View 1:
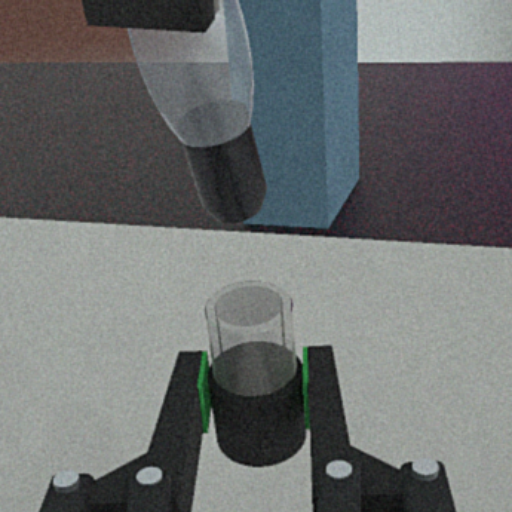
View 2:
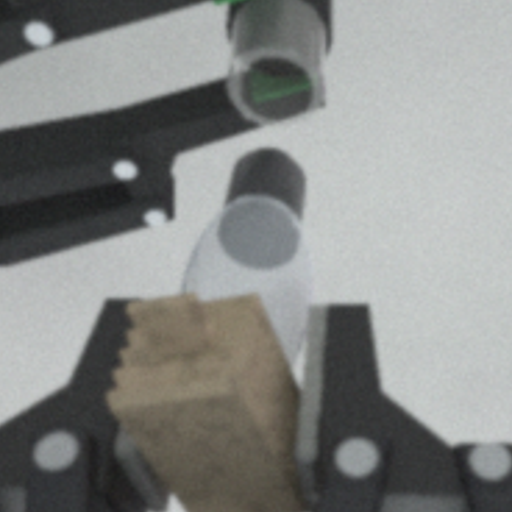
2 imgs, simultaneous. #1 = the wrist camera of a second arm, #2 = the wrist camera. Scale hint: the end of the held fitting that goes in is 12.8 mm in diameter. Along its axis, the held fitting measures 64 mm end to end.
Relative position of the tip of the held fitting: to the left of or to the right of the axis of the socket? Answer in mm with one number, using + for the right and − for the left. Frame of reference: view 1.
-0.1
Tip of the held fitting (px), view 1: [238, 210]
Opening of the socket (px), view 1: [248, 305]
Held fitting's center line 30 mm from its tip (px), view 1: [194, 57]
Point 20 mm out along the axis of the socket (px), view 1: [240, 221]
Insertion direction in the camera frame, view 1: [0.06, 0.77, 0.64]
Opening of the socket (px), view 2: [276, 89]
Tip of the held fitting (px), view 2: [271, 170]
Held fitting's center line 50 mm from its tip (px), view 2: [232, 382]
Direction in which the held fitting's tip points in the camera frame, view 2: [-0.01, -0.73, 0.69]
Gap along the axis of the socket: 22.6 mm
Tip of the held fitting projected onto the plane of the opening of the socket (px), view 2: [276, 89]
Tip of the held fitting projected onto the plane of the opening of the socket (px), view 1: [248, 305]
